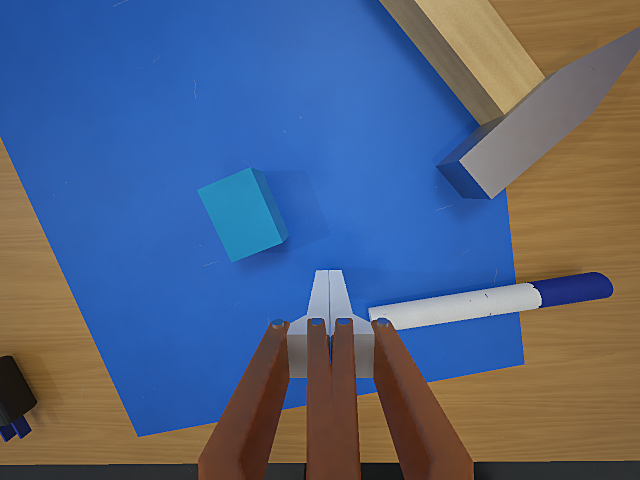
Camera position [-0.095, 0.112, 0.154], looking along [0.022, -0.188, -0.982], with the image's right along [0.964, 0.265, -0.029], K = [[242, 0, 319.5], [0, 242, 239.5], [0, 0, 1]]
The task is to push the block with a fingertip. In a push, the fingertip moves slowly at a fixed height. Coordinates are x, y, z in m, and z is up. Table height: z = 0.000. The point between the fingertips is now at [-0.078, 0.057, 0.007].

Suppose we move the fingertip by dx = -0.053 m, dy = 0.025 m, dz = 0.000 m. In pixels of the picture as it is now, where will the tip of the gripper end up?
[256, 224]

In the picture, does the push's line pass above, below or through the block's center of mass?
Through it

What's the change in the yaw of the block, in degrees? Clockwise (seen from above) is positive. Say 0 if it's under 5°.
0

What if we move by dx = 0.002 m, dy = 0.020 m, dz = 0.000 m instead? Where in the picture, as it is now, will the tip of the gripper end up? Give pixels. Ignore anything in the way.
[340, 256]
